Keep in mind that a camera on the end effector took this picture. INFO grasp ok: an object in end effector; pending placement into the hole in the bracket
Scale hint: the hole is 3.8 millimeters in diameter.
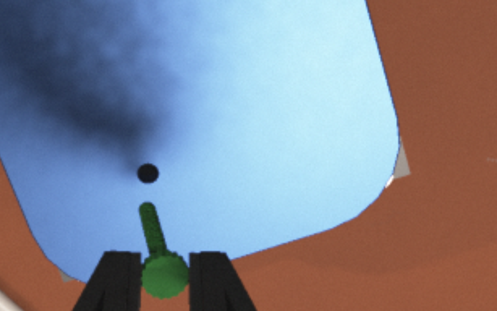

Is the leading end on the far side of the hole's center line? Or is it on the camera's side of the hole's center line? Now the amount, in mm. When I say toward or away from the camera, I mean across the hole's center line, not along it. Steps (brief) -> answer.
Leading end at [146, 209], hole at [148, 173]
Gap along the axis ≈ 9.9 mm
Pushed straight in, it lands at [146, 186]
Its miss has a component of 12.6 px away from the camera
Scale that way ≈ 5.41 px/mm
Offset = 12.6 / 5.41 = 2.3 mm
Final answer: 2.3 mm to the far side
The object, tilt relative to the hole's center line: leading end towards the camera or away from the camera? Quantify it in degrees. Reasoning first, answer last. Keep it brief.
If it were straight, the object would be seen about 23° from end-on
It's seen about 25° from end-on
Its rear end leans 25 - 23 = 2° away from the camera, so its leading end points towards the camera
Final answer: 2 deg towards
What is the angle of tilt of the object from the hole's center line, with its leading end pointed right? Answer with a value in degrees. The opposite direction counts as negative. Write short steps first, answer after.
Leading end at [146, 209]
20 mm back along its center line: [161, 264]
If it were straight, that would be at [148, 262]
The difference has a component of 13.0 px right
At about 6.75 px/mm, that's 13.0 / 6.75 = 1.9 mm
Its rear end leans asin(1.9 / 20) = 5° that way, so its leading end points left
Final answer: -5
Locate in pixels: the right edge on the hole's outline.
[159, 173]
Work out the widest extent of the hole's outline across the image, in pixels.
22
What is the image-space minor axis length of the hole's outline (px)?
21
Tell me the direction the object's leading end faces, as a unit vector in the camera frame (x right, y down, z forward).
[-0.11, -0.41, 0.90]
